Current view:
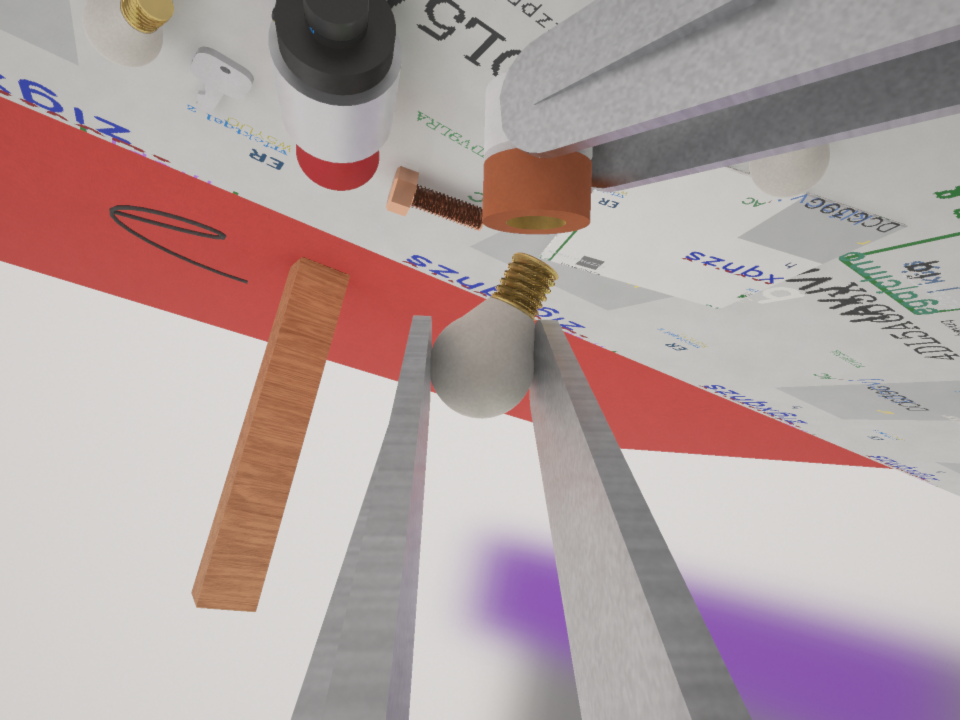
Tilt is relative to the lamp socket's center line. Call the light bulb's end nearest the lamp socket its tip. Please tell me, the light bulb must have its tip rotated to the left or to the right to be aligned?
To the left.

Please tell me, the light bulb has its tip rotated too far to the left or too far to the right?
Too far to the right.

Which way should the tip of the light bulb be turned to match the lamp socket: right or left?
Left

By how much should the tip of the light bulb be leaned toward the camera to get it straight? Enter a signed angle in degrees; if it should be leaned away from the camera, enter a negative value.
7°
